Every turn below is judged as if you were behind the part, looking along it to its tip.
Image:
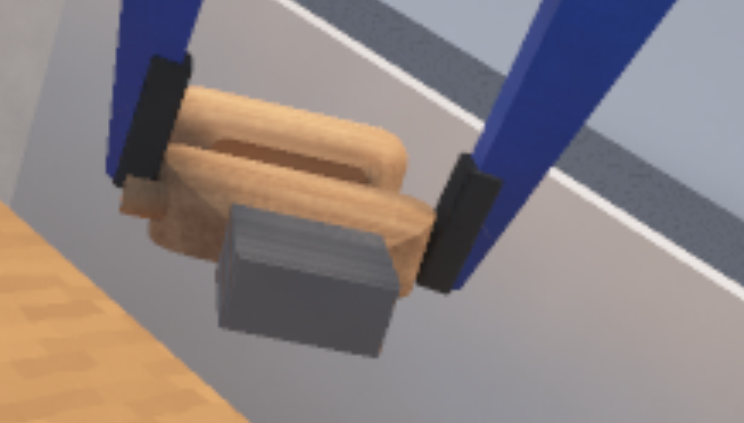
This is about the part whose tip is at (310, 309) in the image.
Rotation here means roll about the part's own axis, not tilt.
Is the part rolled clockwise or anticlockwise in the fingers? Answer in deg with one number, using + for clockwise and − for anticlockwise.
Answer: 7
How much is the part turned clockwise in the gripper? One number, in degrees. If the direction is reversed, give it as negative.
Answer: 7
